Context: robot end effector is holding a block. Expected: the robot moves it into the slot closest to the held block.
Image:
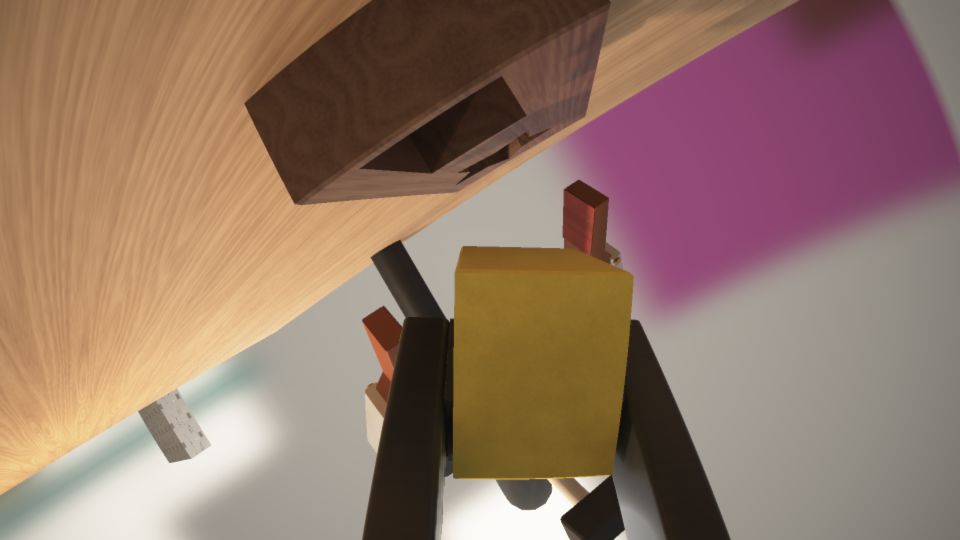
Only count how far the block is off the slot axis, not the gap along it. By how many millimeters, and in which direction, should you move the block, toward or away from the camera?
13.9 mm away from the camera
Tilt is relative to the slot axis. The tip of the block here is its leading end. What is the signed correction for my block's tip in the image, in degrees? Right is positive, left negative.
-32°
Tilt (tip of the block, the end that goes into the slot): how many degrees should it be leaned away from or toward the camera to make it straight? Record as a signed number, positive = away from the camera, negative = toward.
2°
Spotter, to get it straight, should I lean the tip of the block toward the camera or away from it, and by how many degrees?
Away from the camera, 2°
